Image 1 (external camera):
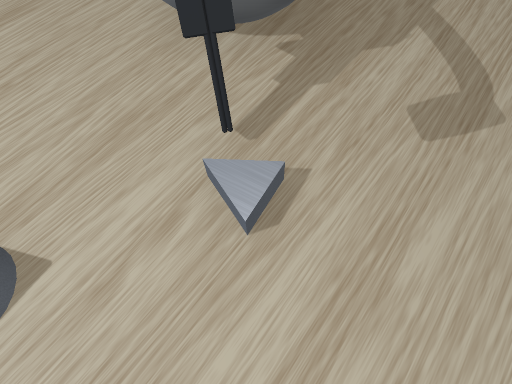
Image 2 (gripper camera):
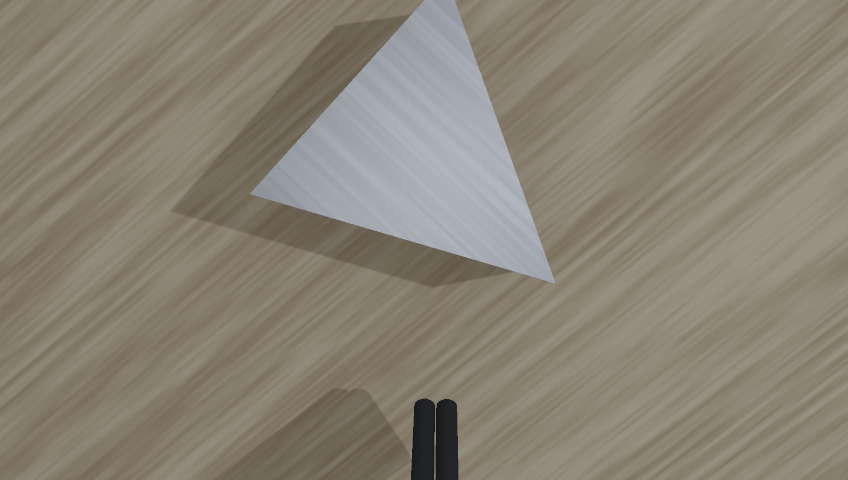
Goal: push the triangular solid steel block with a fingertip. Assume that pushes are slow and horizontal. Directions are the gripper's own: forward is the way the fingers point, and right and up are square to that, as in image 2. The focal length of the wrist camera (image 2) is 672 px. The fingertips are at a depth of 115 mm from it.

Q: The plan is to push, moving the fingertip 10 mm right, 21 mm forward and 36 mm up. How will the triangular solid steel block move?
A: It slides, and turns counterclockwise by about 35° (seen from above).

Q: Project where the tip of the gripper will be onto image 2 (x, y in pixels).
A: (496, 189)

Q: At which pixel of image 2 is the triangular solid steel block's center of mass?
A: (418, 155)
